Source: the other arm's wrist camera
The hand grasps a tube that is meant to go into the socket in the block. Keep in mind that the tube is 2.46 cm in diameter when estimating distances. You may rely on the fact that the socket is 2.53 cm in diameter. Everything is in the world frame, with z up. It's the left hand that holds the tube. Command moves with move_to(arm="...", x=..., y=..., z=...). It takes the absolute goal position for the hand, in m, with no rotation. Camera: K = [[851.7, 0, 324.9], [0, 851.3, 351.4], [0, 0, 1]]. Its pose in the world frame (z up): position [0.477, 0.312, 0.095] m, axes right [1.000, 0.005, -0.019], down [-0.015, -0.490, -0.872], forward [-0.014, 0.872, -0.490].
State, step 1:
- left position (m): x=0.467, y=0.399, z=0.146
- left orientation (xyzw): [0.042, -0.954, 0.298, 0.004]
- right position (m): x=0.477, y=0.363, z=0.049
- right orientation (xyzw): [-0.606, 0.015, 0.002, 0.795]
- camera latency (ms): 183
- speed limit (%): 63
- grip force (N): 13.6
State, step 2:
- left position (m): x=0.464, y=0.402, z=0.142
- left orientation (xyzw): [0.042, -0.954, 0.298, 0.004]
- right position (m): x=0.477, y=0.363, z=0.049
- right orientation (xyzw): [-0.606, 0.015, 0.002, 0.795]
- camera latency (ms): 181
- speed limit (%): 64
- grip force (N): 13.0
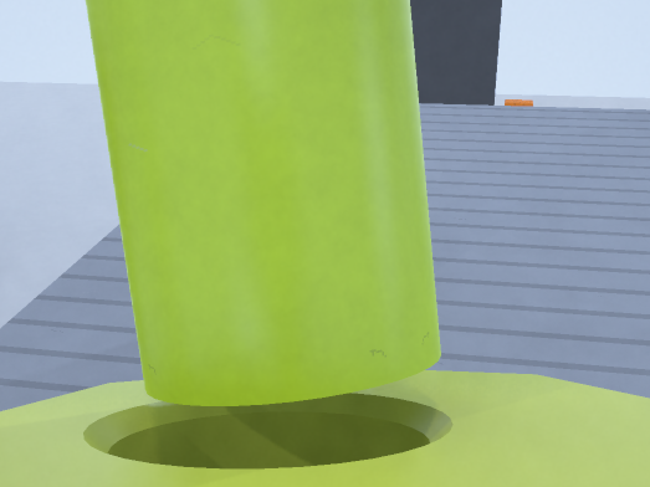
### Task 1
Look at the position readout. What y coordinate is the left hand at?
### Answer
0.402 m
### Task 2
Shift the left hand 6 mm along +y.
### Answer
move_to(arm="left", x=0.464, y=0.408, z=0.142)
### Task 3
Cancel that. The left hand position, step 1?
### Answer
x=0.467, y=0.399, z=0.146
